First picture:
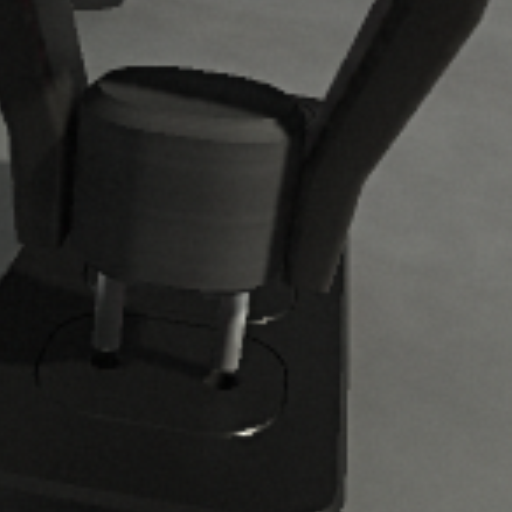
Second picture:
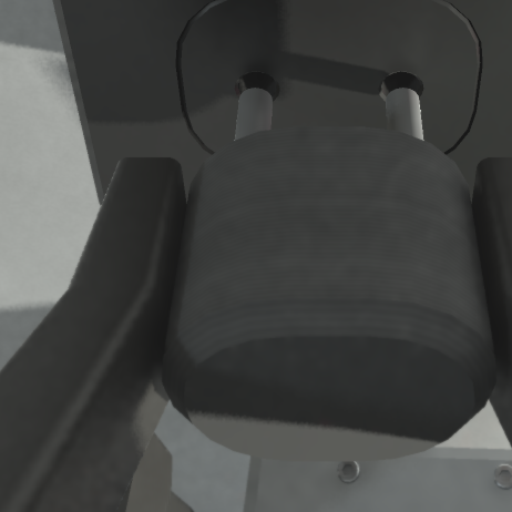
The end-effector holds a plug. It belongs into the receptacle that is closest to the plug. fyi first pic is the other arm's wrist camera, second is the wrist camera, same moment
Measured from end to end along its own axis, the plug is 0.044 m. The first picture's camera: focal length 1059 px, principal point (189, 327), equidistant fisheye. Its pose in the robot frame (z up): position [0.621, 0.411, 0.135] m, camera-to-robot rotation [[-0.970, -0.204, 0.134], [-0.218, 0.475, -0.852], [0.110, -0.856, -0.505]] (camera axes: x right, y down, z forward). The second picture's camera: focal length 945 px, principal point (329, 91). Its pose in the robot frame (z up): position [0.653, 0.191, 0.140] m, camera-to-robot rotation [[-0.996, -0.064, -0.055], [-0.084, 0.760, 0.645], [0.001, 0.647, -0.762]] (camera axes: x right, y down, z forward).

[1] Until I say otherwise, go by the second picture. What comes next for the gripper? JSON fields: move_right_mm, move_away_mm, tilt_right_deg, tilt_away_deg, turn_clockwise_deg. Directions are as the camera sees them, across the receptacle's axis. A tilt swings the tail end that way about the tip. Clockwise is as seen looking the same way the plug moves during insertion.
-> {"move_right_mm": 0.0, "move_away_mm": 0.3, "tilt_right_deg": 0, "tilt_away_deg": 0, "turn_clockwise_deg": 0}
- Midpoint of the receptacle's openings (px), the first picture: (163, 369)
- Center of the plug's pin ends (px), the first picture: (164, 356)
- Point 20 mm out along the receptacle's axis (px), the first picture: (176, 258)
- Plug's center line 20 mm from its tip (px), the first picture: (177, 244)
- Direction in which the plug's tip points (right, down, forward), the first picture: [-0.11, 0.86, 0.50]
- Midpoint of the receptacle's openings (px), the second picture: (329, 88)
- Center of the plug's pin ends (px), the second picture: (329, 98)
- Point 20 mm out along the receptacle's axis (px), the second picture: (329, 199)
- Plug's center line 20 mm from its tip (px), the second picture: (329, 212)
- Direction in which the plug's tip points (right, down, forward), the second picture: [0.00, -0.65, 0.76]
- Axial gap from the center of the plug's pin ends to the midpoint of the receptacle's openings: 2.2 mm
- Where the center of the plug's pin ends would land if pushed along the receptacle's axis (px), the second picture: (329, 87)
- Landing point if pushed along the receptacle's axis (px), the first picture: (163, 368)
